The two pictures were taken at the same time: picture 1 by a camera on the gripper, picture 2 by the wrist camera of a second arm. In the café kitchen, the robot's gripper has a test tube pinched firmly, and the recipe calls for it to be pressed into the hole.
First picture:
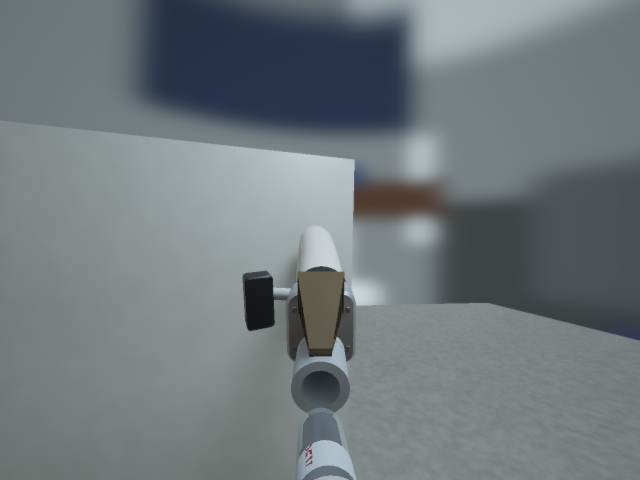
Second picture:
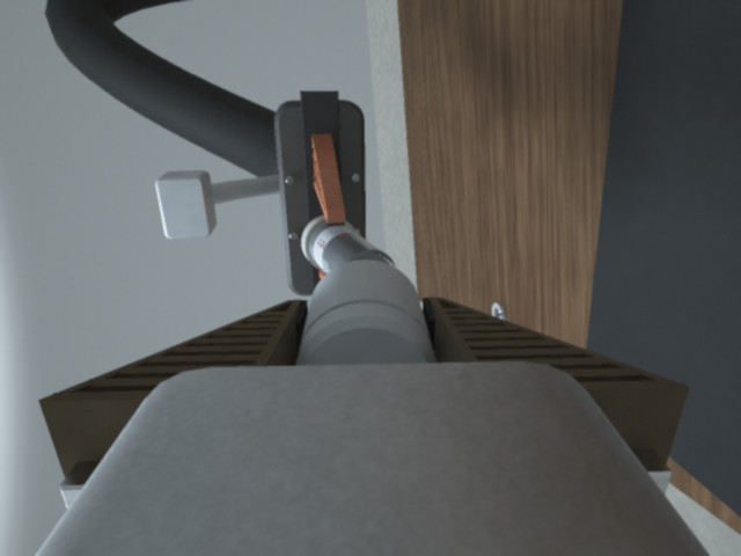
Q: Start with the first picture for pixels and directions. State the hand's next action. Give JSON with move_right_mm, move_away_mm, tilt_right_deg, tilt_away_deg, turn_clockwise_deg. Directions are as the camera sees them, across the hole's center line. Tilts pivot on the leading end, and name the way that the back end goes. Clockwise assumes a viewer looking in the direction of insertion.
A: {"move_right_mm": -0.1, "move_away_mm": -2.1, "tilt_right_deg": -3, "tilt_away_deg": 19, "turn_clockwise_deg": 0}
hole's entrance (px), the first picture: x=320, y=389
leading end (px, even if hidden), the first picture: x=320, y=431
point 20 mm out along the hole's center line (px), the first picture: x=320, y=416
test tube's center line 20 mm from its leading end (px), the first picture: x=322, y=457
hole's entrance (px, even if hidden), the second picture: x=365, y=311
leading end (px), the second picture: x=370, y=279
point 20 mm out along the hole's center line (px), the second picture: x=364, y=285
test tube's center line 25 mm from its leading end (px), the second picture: x=350, y=260
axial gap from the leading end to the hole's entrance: 26.3 mm
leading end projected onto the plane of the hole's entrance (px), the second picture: x=372, y=311
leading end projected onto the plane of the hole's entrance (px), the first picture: x=320, y=392
